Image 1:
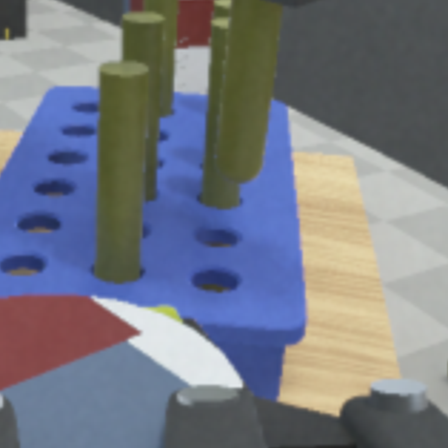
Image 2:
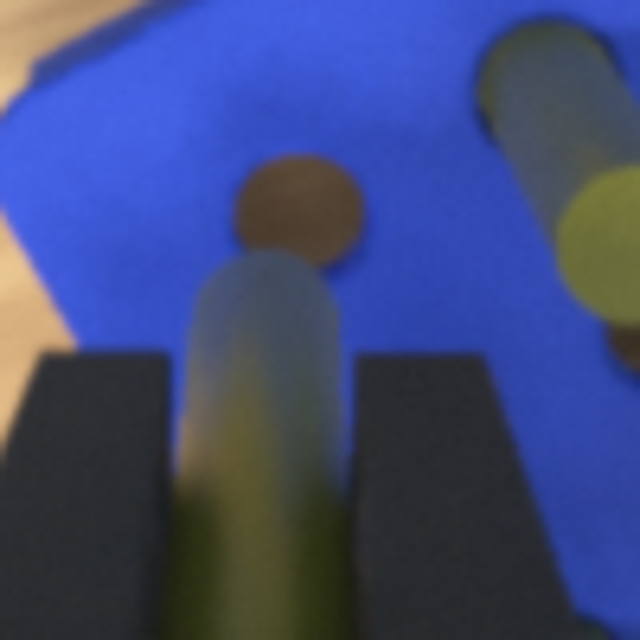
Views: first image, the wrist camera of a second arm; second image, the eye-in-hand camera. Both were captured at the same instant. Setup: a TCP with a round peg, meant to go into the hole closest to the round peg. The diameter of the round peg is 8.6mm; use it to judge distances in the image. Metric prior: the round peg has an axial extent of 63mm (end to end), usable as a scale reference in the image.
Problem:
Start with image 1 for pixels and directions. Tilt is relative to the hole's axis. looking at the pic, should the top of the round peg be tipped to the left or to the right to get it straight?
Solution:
left
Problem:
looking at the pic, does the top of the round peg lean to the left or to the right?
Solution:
right
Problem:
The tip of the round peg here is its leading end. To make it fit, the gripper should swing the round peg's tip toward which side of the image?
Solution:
Right
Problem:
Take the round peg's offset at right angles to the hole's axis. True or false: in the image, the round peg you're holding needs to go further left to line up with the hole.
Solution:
True
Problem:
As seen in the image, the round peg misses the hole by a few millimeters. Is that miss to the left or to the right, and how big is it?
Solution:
To the right, 2.5 mm
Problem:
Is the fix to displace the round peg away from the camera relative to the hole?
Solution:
Yes
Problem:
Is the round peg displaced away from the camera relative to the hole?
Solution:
No
